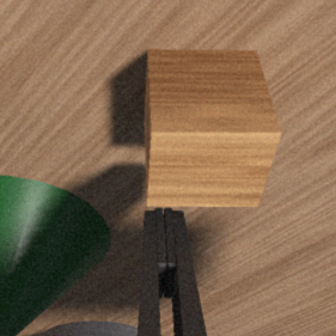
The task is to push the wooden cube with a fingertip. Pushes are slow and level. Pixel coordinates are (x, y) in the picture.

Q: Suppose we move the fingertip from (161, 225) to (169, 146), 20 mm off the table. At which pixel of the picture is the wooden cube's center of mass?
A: (202, 127)

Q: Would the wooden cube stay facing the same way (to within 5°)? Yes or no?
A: No
